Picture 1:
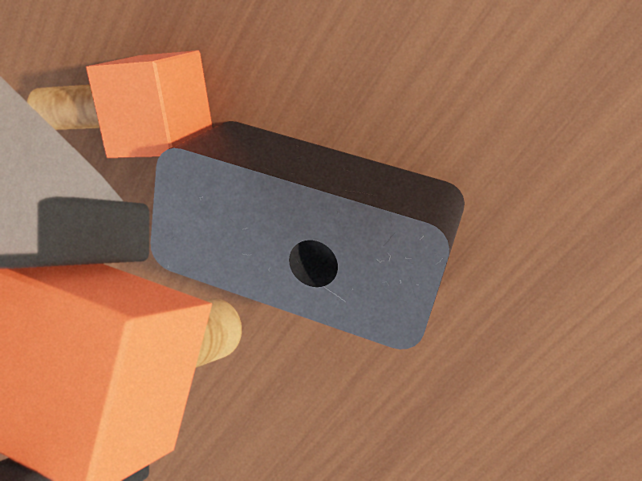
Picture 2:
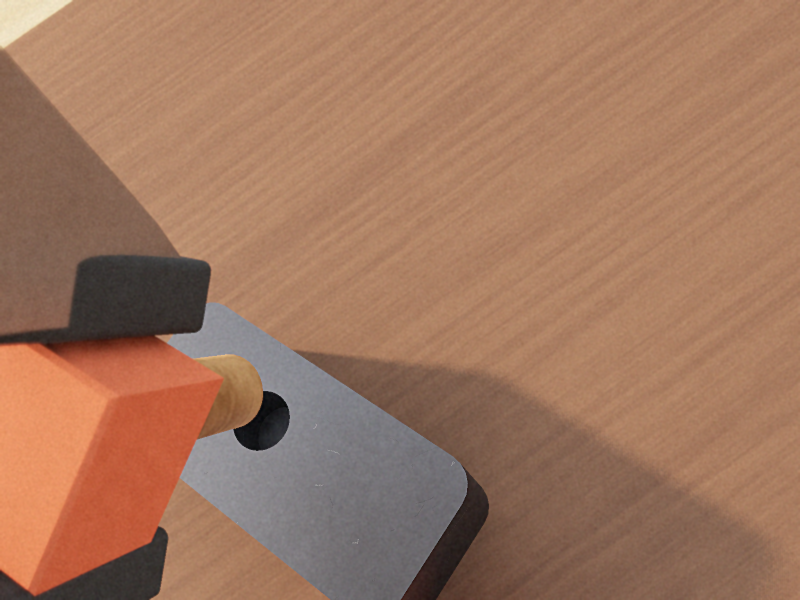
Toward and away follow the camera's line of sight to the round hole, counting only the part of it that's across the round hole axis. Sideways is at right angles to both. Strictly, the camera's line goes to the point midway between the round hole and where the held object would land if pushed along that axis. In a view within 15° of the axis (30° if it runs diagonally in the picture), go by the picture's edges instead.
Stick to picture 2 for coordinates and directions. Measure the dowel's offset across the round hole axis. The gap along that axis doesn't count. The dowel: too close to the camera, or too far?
Too close
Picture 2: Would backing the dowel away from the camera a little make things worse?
No
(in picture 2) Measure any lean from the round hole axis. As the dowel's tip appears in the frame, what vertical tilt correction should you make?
Tip tilted down
